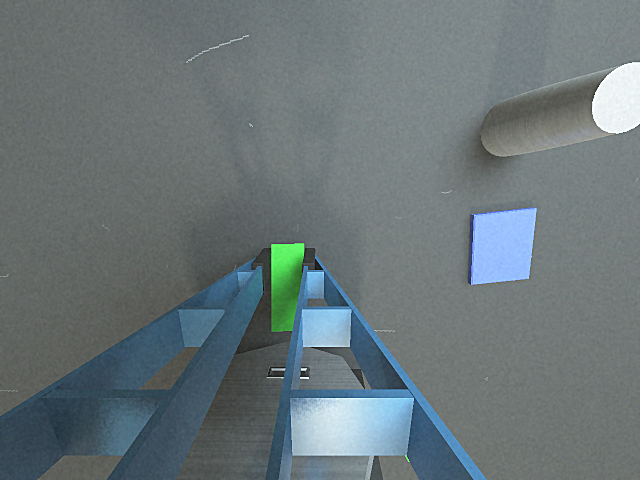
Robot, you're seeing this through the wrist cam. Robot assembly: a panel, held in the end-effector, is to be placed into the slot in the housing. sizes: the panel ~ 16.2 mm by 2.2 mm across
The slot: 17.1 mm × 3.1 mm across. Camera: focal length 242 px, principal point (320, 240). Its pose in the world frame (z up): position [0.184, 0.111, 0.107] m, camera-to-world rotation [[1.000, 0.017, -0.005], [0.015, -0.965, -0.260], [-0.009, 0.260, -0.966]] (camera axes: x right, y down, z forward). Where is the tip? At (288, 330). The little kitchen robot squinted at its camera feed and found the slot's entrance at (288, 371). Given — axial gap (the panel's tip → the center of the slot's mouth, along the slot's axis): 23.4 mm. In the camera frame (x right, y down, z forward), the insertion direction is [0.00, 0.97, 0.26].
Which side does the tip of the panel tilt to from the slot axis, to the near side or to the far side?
Near side
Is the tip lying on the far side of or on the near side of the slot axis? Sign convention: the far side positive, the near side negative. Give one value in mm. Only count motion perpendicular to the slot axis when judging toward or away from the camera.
0.9
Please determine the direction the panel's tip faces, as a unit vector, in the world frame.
[0.04, -0.93, 0.37]
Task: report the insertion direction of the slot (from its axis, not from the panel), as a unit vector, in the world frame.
[0.01, -1.00, 0.00]
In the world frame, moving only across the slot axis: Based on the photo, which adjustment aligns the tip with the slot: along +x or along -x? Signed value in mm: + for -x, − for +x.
0.7
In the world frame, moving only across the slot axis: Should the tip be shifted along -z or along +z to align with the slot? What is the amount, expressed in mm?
+z, 1.0 mm
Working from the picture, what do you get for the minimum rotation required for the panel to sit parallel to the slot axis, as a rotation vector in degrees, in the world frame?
[22, 0, -1]
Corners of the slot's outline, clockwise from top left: (272, 369), (305, 369), (305, 374), (271, 374)
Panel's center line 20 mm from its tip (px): (288, 288)
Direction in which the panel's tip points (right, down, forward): [0.02, 0.99, -0.11]
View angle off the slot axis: 46.7°
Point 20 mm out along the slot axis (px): (287, 338)
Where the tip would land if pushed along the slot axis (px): (290, 370)
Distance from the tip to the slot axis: 1.3 mm
